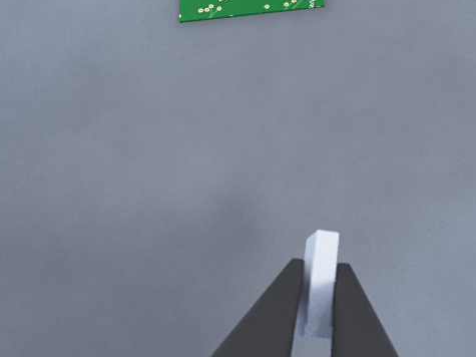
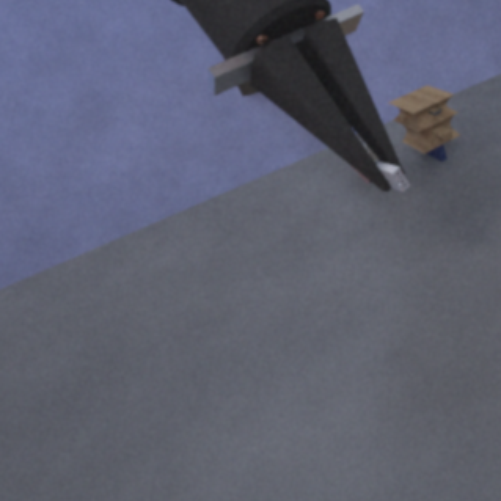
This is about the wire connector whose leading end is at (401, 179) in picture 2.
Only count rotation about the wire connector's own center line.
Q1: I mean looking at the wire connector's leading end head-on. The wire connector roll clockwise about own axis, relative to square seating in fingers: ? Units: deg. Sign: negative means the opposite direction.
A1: -10.7

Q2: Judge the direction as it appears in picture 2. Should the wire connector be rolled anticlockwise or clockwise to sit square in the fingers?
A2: clockwise

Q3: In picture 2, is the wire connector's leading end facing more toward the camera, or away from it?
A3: toward
